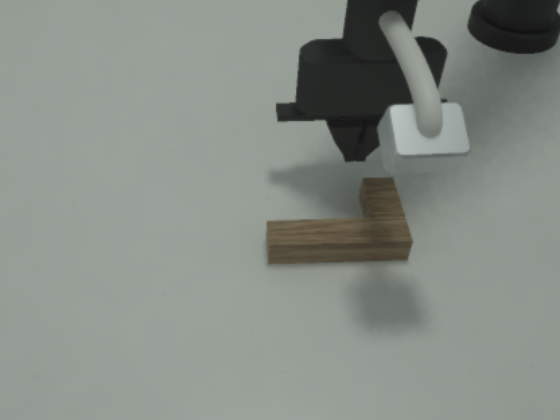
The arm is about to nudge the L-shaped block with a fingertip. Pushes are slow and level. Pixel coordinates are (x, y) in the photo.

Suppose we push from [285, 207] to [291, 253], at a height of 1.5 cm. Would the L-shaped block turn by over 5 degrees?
Yes.
